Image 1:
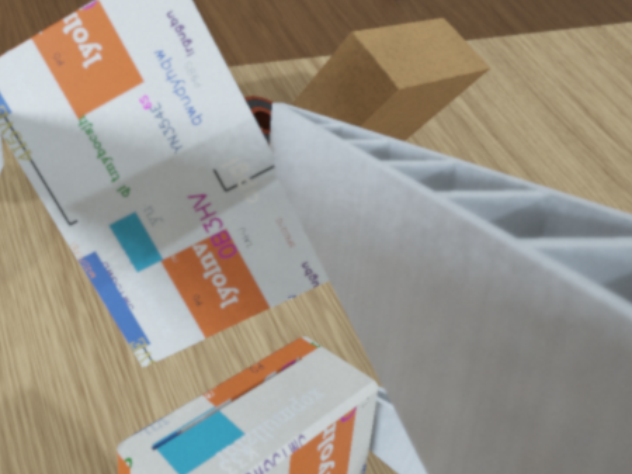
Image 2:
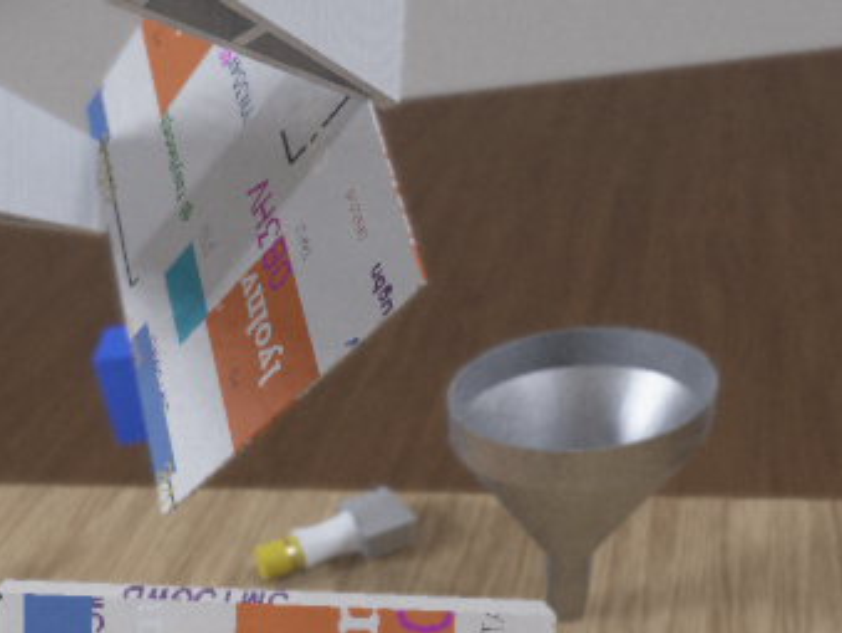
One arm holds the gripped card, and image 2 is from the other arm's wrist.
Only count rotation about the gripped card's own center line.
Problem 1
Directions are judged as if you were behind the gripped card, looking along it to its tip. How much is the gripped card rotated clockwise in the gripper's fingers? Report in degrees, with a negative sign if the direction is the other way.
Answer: 2

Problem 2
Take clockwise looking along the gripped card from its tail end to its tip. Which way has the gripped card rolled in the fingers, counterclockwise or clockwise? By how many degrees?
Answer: clockwise, 2°

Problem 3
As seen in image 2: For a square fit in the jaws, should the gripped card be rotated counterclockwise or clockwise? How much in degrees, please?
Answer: clockwise, 2°
